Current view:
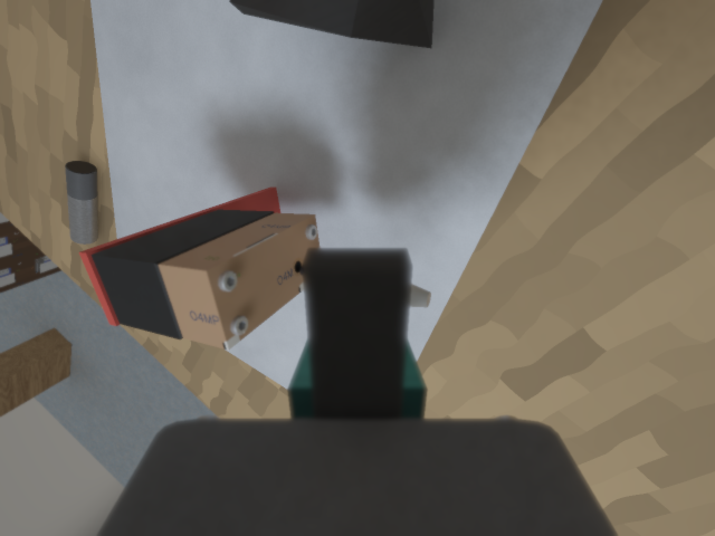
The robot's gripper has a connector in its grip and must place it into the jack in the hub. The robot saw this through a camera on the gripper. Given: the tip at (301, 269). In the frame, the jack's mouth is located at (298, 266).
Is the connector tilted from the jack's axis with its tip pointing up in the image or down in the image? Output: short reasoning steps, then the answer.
Tip at (301, 269)
30 mm back along its center line: (374, 287)
If it were straight, that would be at (374, 278)
The difference has a component of 8.6 px down in the image
At about 2.92 px/mm, that's 8.6 / 2.92 = 2.9 mm
Its back end leans asin(2.9 / 30) = 6° that way, so its tip points up in the image
Final answer: up
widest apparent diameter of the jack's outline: 12 px
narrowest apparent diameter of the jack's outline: 7 px
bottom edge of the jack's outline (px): (297, 272)
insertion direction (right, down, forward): [-0.90, -0.09, 0.43]
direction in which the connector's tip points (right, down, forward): [-0.90, -0.19, 0.40]
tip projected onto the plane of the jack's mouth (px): (299, 269)
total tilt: 6 deg
